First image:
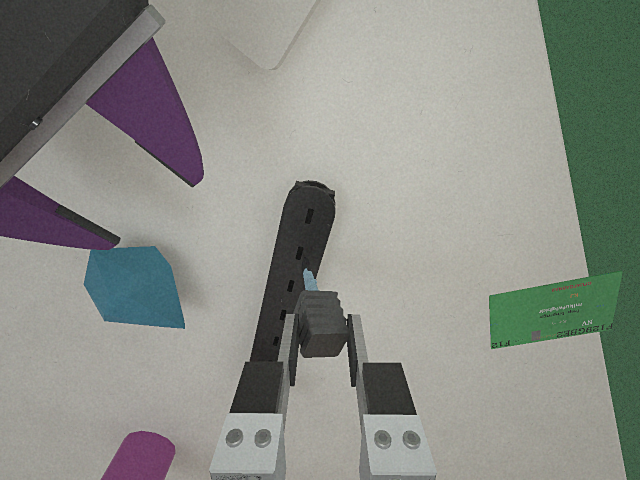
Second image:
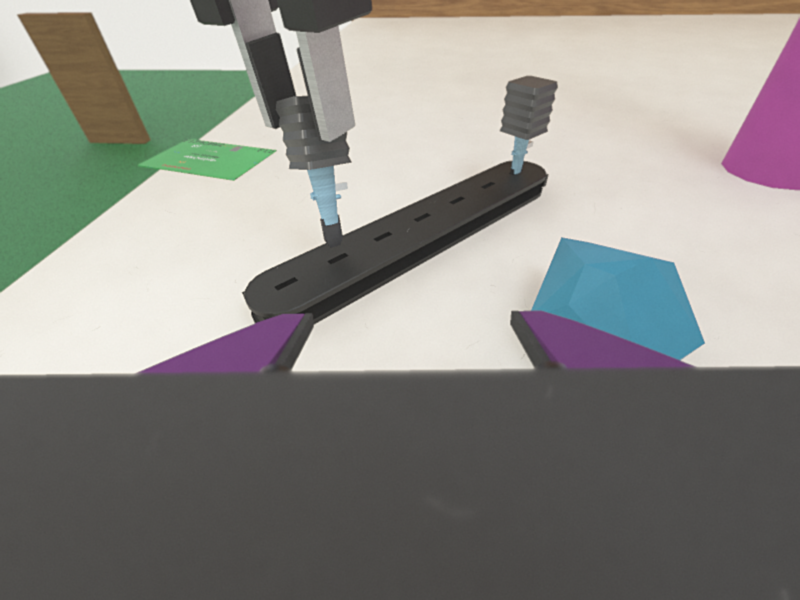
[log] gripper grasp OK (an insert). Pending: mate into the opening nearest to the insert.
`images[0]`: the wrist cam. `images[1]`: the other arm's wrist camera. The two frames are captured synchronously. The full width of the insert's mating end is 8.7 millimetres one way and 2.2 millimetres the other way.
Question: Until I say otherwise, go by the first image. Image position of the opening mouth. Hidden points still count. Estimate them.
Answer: [299, 253]

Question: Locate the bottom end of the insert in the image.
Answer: [303, 260]

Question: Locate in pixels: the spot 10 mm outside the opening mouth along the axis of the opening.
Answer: [297, 261]

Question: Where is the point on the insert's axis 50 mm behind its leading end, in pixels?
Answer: [321, 327]

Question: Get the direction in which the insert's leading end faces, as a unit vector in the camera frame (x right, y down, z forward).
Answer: [-0.21, -0.62, 0.75]

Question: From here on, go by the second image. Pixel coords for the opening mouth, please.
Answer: [338, 258]

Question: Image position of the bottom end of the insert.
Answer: [335, 246]

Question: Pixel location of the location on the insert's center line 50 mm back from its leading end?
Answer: [312, 127]

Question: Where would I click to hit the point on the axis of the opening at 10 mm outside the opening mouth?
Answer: [334, 240]

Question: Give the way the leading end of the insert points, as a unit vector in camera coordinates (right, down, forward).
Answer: [0.10, 0.90, 0.41]

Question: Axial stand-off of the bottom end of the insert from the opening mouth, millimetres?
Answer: 4.2 mm

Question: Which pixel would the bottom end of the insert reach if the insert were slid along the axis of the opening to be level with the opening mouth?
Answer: [336, 253]

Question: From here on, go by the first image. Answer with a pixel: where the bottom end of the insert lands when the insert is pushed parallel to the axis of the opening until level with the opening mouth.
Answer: [304, 256]

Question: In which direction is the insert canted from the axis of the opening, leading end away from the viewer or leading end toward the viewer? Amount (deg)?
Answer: Toward, 9.7°

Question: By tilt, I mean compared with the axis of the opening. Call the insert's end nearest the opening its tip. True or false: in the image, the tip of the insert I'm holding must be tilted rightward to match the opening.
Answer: True

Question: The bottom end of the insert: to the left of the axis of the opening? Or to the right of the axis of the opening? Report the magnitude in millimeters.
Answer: Right, 3.5 mm

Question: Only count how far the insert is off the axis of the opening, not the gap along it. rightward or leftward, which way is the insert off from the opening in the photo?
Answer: rightward

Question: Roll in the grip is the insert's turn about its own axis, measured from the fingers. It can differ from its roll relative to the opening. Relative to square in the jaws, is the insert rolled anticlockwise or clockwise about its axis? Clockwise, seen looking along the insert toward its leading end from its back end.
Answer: Clockwise

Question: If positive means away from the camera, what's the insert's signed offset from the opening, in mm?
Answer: +1.8 mm

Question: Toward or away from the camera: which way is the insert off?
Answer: Away from the camera

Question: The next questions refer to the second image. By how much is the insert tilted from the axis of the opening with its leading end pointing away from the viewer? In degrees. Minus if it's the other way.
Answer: -18.6
